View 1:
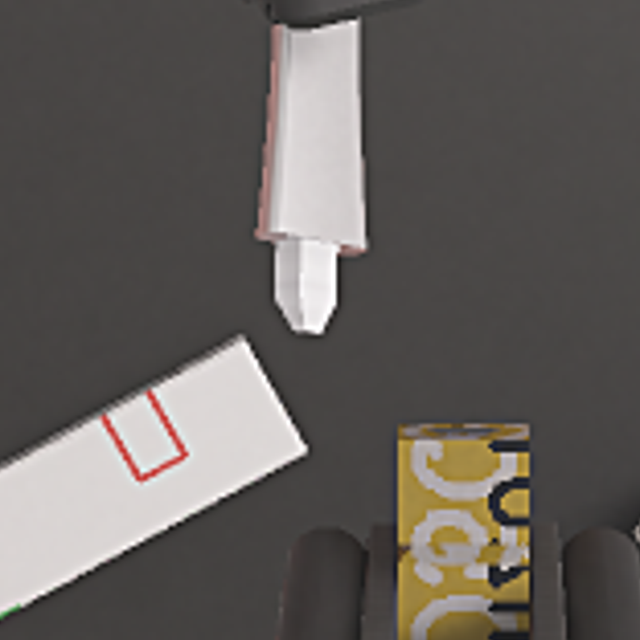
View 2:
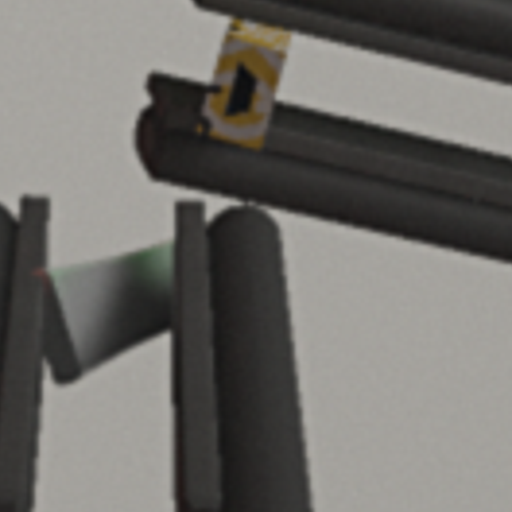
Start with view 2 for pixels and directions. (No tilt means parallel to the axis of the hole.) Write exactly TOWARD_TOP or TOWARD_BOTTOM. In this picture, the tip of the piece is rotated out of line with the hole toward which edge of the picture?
TOWARD_BOTTOM
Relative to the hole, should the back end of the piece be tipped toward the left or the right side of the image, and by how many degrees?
Toward the right side, 20.6 degrees
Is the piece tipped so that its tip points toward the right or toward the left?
Its tip points toward the right.
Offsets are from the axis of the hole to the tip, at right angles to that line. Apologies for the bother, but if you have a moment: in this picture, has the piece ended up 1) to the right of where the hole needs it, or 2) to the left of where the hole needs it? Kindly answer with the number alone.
1
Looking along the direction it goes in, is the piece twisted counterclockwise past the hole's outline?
Yes.
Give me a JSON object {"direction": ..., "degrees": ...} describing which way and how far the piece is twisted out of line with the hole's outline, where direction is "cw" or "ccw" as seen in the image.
{"direction": "ccw", "degrees": 38.2}
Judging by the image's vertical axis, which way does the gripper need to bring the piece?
Up
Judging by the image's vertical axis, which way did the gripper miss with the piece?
Down
